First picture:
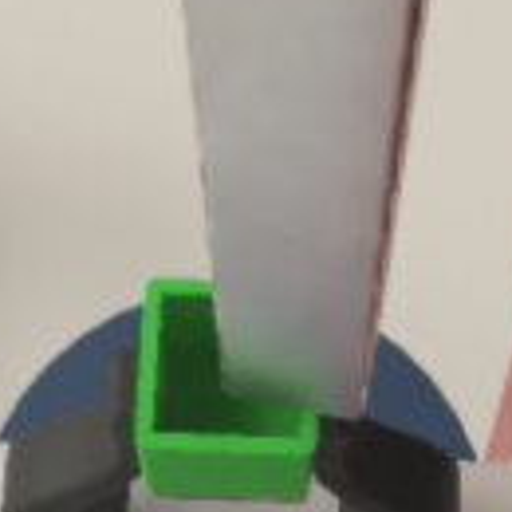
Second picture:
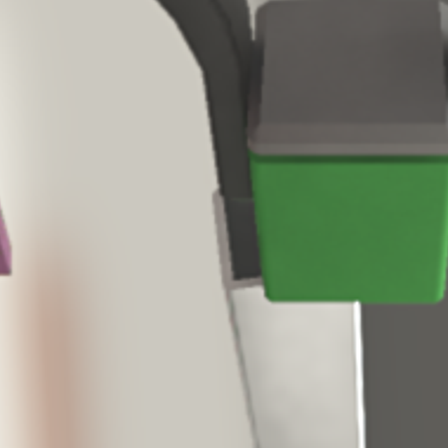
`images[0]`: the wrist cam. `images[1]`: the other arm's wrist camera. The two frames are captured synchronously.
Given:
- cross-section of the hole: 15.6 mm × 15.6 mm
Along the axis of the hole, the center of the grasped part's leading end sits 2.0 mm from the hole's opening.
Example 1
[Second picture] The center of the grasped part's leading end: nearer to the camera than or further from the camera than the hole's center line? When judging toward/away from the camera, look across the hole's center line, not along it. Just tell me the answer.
further
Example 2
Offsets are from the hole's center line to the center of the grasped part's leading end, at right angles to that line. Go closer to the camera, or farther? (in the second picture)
Closer.
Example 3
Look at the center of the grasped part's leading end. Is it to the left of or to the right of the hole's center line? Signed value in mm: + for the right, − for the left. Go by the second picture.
-8
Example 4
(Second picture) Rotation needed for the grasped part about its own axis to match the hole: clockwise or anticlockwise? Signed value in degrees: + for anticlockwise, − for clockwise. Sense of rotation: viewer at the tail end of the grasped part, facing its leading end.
8.9
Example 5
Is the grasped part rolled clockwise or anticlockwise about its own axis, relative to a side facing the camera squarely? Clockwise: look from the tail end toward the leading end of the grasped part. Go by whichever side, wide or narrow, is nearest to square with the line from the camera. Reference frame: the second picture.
clockwise
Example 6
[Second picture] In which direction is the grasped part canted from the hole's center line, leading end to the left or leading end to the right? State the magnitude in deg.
1.2° left
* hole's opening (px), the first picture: (229, 364)
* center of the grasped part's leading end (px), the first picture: (304, 341)
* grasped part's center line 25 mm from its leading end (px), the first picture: (307, 261)
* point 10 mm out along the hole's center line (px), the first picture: (228, 336)
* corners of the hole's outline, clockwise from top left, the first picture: (161, 292), (304, 298), (299, 438), (151, 432)
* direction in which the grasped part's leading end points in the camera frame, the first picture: [-0.01, 0.37, 0.93]
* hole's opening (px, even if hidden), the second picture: (353, 233)
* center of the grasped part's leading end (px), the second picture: (283, 229)
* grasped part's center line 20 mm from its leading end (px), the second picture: (294, 332)
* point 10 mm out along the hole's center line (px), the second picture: (353, 289)
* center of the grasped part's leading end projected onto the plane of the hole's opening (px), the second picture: (282, 217)
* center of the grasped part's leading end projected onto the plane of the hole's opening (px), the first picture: (304, 346)
